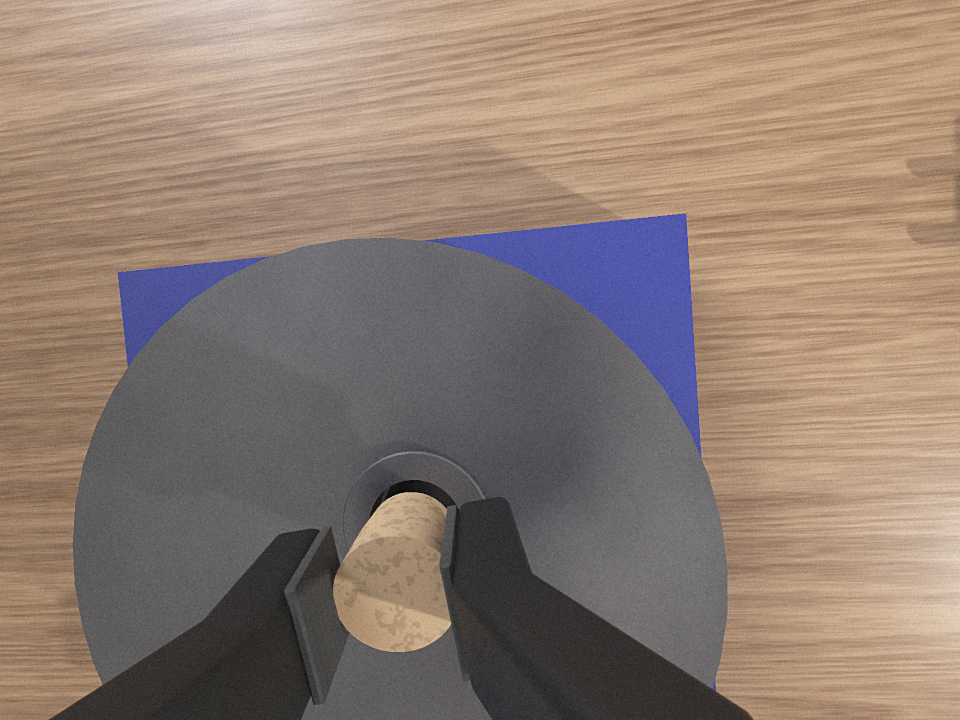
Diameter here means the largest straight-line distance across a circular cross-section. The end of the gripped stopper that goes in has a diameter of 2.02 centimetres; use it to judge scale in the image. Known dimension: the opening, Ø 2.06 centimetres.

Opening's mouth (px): (415,527)
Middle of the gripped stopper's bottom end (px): (412,532)
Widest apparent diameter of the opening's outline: 97 px
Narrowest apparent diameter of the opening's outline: 91 px
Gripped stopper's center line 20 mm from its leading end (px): (398,587)
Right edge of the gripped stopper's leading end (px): (454,531)
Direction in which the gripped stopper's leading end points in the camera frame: [0.00, -0.17, 0.99]
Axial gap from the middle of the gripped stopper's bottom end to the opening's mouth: 3.0 mm
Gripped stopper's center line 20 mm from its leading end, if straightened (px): (383,574)
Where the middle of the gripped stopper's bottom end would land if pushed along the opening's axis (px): (415,527)
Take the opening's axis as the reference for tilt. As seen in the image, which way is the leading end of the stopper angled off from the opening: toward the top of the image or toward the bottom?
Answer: top
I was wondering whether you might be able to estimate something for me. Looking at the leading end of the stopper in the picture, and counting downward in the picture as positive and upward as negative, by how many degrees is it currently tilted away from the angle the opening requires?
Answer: -6°
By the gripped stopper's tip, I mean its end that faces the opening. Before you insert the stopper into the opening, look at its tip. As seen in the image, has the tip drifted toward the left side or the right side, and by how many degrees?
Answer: The left side, 7 degrees
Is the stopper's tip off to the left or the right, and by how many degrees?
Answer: The left, 7°
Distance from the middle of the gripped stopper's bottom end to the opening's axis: 0.1 mm
